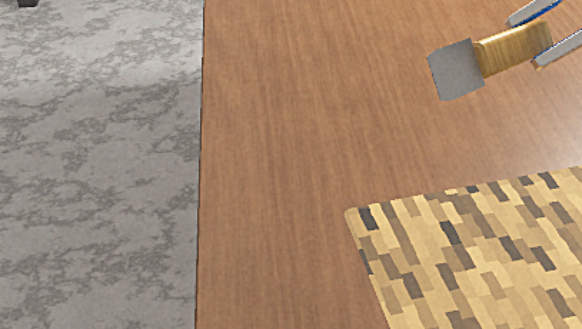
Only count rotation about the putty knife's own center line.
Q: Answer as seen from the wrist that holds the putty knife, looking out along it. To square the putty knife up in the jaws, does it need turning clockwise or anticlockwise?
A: clockwise
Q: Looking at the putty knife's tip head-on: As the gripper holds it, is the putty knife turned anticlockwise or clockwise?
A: clockwise
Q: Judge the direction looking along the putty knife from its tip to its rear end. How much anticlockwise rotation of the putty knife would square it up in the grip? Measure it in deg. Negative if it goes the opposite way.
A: 20
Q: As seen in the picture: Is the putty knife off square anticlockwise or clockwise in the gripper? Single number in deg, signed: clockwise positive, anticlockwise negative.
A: 20
